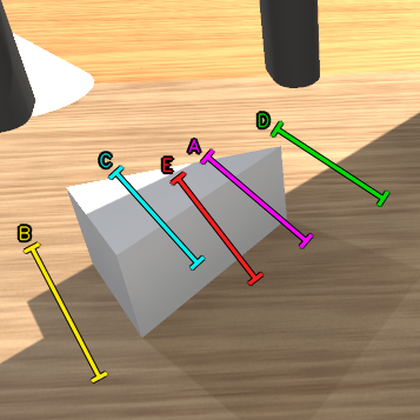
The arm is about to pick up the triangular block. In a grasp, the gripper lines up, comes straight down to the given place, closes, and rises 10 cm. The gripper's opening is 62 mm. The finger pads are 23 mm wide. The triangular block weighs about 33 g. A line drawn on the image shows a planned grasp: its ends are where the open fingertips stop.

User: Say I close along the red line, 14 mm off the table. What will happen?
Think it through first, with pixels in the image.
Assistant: Open fingertips: (178, 178) and (255, 278)
Way in: clear.
The fingers overlap it by 15 mm from their tips.
Width at the pads: 22 mm
Once gripped, the pads press on it about 20° from head-on.
Weight: about 33 g
Center of mass: (170, 231), 12 mm horizontally from the middle of where it's gripped
The pads can hold that.
Answer: It's held firmly, and lifts cleanly.
